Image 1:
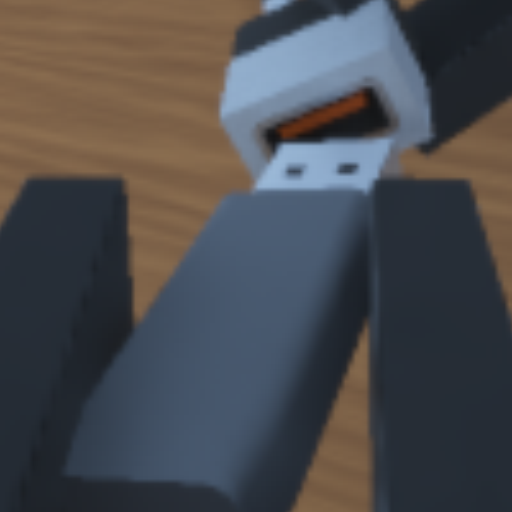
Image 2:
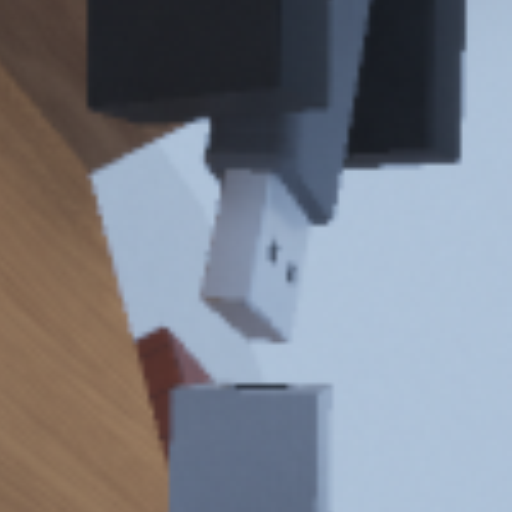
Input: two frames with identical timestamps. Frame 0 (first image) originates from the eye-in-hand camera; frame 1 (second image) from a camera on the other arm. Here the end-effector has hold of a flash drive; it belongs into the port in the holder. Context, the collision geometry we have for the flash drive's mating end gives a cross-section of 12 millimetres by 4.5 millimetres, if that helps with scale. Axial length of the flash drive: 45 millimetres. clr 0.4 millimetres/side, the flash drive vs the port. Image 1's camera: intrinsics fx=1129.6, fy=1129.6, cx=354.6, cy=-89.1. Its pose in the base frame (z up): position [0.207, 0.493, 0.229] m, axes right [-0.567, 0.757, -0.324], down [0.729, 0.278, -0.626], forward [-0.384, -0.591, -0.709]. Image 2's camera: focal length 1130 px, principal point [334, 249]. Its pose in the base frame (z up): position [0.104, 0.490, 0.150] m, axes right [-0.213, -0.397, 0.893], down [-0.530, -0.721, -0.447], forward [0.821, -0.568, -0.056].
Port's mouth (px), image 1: [326, 127]
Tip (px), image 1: [342, 160]
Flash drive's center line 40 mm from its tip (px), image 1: [178, 470]
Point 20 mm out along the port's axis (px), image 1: [323, 245]
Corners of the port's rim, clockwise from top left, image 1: [260, 130], [371, 83], [393, 124], [282, 170]
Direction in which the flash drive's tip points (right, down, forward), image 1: [0.26, -0.32, 0.91]
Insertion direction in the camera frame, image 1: [-0.01, -0.33, 0.94]
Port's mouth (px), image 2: [259, 386]
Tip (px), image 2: [246, 322]
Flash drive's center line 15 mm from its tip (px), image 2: [276, 165]
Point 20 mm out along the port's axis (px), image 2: [266, 159]
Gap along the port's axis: 5.5 mm
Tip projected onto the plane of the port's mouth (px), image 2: [244, 386]
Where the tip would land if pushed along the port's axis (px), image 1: [342, 131]
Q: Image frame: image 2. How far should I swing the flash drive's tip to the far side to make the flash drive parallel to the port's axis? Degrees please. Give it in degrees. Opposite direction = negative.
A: 13
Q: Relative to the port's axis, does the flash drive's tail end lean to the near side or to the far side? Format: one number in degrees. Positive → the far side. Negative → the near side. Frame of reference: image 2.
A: 13
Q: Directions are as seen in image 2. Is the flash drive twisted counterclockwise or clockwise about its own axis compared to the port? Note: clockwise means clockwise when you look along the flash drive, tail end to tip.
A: Clockwise
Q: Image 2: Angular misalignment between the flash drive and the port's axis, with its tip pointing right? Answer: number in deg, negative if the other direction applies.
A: -8
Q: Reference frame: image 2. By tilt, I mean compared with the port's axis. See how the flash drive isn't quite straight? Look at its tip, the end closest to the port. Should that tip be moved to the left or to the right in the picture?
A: Right
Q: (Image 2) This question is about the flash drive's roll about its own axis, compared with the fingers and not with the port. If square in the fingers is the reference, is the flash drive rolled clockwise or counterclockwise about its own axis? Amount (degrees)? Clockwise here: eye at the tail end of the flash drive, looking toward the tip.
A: Counterclockwise, 13°
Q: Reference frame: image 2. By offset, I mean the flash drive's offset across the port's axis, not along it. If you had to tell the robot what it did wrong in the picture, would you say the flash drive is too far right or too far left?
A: I'd say it's too far left.
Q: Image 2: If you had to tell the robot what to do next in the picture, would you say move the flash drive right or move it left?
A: I'd say move it right.
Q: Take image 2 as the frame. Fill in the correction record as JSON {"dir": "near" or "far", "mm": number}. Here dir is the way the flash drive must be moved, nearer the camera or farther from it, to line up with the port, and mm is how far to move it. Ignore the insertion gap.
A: {"dir": "far", "mm": 1.1}
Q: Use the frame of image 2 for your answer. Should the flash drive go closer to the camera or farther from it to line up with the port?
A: Farther
